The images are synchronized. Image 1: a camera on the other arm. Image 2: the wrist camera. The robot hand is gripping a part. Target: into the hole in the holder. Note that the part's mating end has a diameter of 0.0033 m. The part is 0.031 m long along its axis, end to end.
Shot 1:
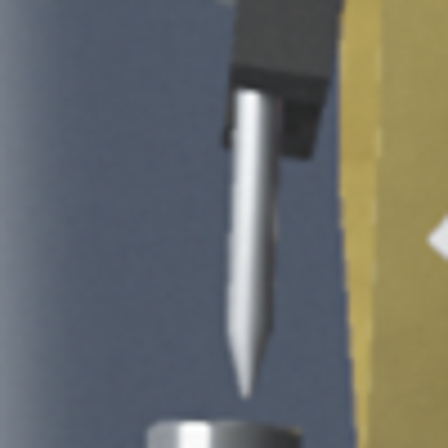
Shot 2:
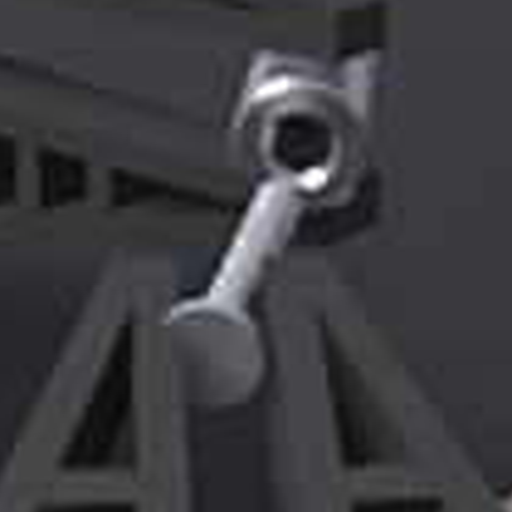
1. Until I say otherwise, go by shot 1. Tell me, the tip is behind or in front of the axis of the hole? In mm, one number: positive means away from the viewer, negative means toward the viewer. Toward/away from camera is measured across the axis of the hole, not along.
-0.4
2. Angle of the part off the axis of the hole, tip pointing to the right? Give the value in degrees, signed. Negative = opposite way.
-1
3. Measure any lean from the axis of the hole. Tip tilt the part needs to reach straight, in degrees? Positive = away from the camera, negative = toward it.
-6°
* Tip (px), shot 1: [246, 396]
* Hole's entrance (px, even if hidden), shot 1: [225, 428]
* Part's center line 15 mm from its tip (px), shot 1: [256, 193]
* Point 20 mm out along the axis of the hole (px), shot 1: [232, 163]
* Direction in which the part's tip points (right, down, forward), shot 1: [-0.05, 1.00, 0.05]
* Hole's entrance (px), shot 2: [300, 148]
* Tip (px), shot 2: [291, 176]
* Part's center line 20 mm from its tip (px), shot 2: [241, 285]
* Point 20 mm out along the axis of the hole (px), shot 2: [281, 250]
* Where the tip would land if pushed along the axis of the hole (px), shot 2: [293, 165]
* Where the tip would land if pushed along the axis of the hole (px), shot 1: [246, 428]
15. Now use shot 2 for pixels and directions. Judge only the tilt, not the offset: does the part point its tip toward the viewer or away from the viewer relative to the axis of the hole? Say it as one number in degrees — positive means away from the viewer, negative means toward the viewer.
-2
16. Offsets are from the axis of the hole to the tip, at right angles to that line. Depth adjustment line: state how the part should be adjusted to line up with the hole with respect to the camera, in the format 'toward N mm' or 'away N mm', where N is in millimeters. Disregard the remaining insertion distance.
toward 1.5 mm
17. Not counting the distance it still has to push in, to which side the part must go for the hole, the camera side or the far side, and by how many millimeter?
To the camera side, 1.5 mm.
